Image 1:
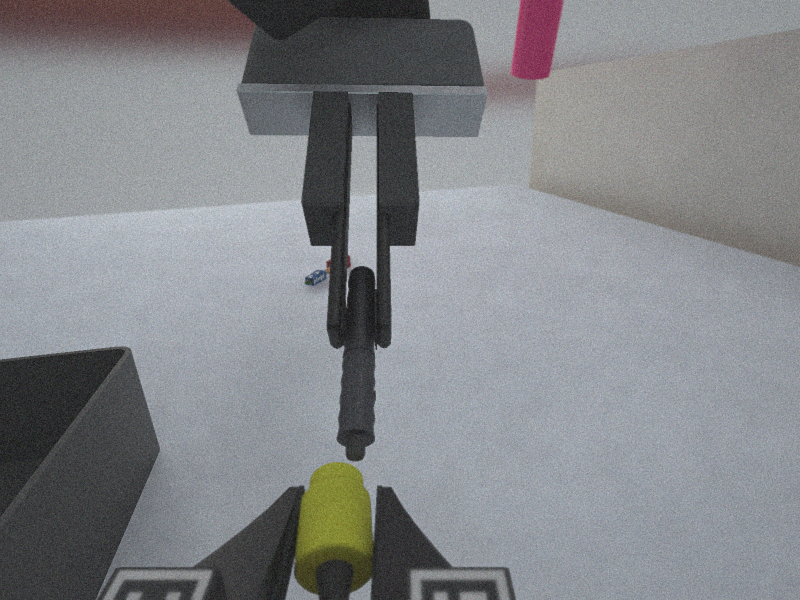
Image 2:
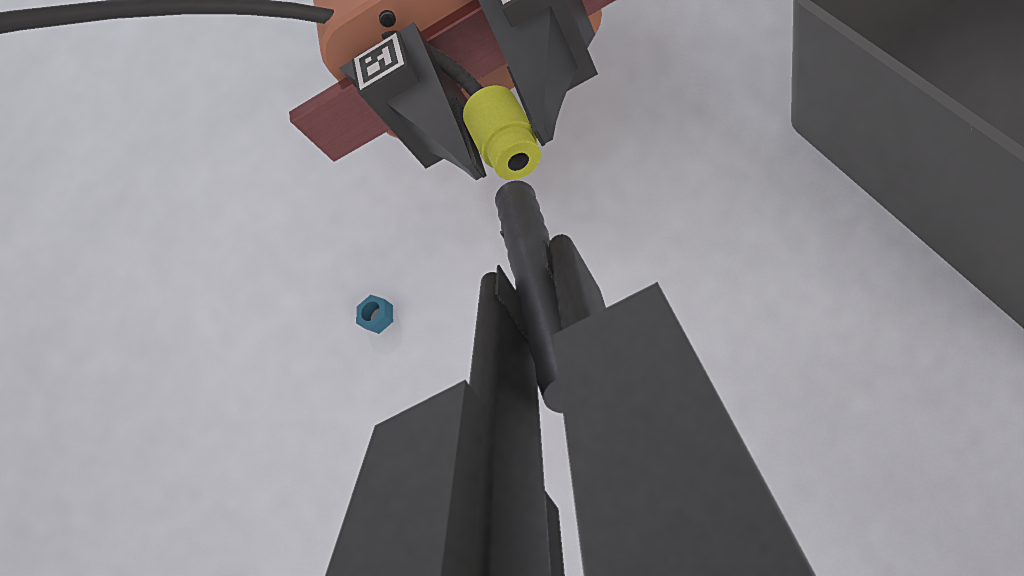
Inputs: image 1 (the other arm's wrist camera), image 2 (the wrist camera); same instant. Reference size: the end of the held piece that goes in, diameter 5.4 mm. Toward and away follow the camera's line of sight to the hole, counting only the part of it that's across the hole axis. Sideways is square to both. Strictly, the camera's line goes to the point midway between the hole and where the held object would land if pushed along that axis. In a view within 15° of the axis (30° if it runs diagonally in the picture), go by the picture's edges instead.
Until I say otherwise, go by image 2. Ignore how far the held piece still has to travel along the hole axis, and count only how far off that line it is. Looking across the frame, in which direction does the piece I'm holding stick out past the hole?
To the left.

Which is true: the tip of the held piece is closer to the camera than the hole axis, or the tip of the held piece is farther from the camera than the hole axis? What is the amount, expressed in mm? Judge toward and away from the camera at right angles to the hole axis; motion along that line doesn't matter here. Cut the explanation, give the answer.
0.3 mm farther

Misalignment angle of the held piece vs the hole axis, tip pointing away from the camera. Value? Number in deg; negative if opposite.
19.0

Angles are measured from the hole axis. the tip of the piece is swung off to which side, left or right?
right

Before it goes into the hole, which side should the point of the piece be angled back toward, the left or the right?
It should be angled back toward the left.
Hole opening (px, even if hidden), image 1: [336, 480]
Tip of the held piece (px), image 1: [355, 457]
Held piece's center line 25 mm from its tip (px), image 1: [358, 380]
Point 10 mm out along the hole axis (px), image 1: [337, 452]
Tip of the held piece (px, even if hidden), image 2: [512, 189]
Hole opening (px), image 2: [518, 161]
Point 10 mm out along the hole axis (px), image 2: [531, 186]
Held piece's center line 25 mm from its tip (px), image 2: [527, 240]
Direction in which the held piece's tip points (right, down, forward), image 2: [-0.13, -0.60, 0.79]
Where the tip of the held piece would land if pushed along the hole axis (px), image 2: [503, 171]
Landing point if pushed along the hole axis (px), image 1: [355, 478]

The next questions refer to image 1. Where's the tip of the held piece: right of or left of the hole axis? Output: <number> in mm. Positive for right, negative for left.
4.8

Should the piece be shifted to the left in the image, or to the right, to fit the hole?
It should be shifted to the left.
